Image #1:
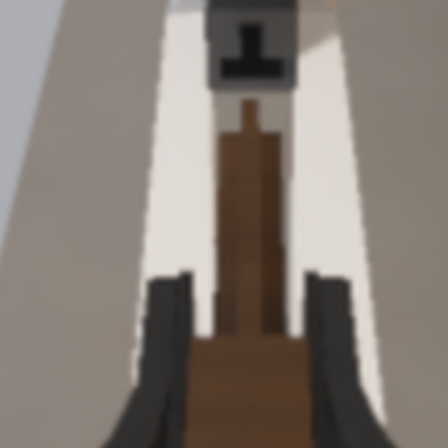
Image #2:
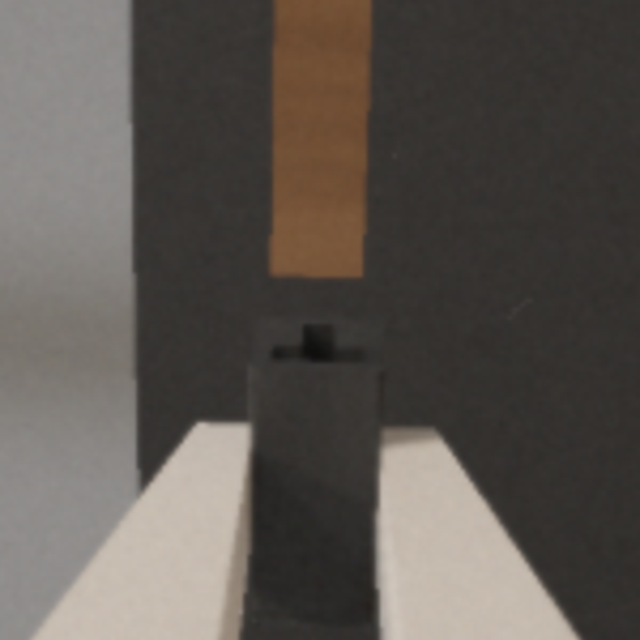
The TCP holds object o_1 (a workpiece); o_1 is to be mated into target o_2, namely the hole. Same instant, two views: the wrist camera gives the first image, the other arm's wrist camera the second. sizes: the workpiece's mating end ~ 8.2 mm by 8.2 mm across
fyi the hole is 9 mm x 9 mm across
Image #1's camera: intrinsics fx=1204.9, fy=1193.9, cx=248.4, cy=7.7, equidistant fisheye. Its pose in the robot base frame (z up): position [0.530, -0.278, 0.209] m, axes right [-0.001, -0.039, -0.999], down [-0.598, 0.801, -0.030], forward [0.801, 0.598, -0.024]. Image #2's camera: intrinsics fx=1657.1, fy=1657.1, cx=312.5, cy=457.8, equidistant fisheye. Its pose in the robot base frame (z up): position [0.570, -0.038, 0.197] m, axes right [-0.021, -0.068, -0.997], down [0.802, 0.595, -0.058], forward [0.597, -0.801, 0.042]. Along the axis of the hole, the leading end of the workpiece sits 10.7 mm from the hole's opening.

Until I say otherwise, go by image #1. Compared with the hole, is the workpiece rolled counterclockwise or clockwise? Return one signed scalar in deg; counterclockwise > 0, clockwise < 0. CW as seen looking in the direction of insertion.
-1
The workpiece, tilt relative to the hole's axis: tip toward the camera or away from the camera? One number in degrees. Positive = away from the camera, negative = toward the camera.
-3
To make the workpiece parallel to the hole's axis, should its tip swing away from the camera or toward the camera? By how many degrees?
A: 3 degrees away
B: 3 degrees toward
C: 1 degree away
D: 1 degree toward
A
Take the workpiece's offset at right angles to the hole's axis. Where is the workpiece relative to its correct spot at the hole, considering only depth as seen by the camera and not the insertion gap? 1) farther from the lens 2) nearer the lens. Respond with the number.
1
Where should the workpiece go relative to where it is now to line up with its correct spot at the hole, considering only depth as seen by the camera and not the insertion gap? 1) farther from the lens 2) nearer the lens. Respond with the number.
2
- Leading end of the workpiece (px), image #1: [250, 124]
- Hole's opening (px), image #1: [251, 52]
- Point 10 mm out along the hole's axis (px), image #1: [252, 90]
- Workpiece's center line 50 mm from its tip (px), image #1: [248, 418]
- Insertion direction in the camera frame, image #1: [0.00, -0.47, 0.88]
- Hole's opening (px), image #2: [318, 342]
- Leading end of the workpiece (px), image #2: [317, 258]
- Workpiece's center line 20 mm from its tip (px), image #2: [322, 51]
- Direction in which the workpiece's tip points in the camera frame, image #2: [-0.02, 0.86, 0.50]
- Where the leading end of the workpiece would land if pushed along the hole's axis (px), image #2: [315, 363]
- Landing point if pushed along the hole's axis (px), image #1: [250, 82]
